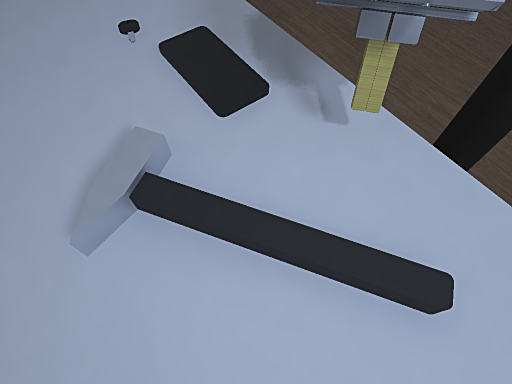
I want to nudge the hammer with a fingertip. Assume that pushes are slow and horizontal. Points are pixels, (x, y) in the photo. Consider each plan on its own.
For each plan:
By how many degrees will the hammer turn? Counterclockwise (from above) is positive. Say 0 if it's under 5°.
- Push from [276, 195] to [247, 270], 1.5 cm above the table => -25
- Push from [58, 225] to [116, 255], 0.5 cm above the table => 32
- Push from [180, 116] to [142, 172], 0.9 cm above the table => 12
